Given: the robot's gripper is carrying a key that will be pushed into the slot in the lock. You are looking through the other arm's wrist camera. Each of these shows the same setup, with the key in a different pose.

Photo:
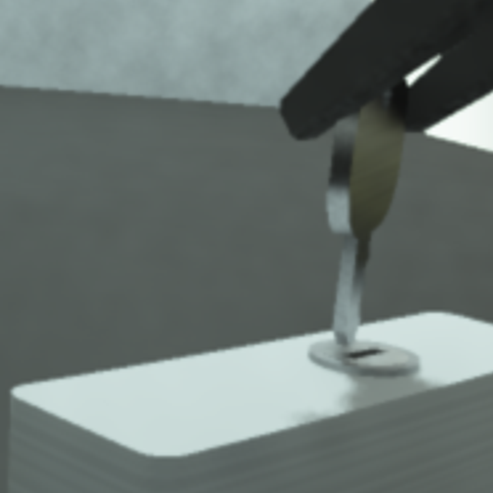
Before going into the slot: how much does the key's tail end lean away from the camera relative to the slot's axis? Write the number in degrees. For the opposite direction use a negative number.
-4
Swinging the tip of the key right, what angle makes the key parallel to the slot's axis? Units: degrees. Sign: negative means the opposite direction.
1
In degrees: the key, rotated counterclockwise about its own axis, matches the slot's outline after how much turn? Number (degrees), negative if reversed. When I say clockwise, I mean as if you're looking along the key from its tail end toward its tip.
-20
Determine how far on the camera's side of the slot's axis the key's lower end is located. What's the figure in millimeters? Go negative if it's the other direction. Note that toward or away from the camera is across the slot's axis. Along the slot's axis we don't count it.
-2.4
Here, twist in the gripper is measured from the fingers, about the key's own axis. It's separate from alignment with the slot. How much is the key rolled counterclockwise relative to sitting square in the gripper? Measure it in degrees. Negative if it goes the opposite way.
20

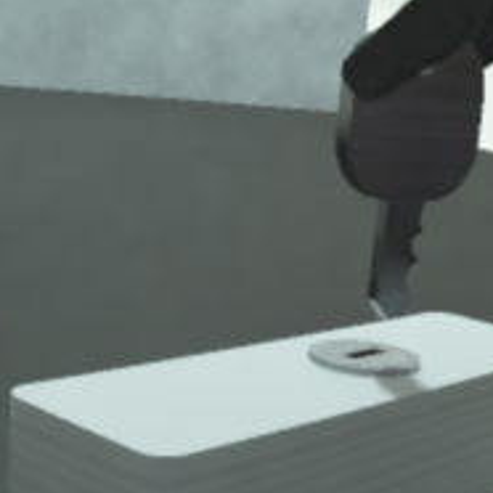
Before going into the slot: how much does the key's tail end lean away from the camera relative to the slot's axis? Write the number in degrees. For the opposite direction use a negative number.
0
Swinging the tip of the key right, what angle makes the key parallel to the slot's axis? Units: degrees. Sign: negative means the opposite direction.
0
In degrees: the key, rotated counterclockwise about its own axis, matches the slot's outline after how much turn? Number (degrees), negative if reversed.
13
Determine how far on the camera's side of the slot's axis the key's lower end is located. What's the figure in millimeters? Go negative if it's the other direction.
2.3
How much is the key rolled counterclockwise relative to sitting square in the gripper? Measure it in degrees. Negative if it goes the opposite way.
-30

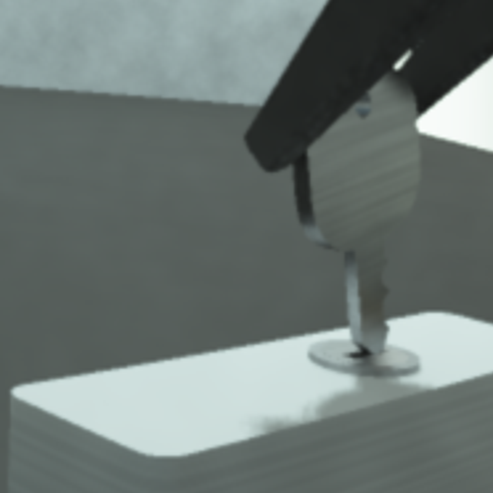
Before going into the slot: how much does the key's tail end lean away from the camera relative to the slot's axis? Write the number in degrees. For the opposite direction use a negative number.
-9
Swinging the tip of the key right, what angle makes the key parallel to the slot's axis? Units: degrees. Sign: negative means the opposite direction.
-10
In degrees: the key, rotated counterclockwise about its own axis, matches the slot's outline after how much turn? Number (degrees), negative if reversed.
0
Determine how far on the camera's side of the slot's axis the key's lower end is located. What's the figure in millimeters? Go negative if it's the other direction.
-0.3
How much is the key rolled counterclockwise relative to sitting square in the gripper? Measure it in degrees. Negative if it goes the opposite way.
0
